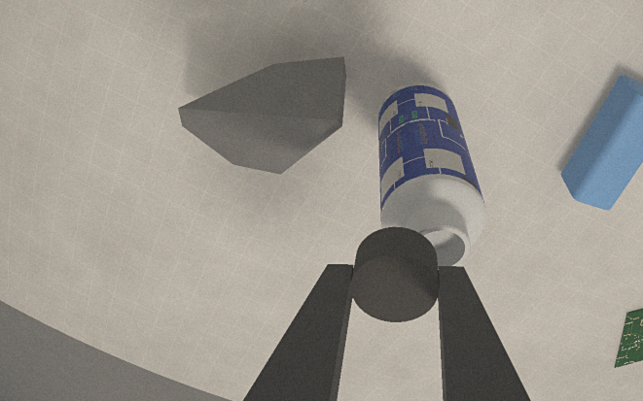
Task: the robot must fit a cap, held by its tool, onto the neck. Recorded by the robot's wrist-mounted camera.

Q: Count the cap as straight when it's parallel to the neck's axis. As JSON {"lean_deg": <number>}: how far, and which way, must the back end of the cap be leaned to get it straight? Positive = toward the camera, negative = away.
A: {"lean_deg": -8}

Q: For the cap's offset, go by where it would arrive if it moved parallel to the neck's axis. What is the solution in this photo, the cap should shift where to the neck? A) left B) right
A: B

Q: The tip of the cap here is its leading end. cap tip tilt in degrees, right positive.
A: 4

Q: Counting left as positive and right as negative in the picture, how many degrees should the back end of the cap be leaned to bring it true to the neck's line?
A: -4°

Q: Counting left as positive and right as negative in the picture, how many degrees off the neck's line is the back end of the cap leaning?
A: 4°

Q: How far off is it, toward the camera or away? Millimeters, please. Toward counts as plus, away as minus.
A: +9 mm

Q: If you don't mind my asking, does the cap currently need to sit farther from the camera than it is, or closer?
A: farther
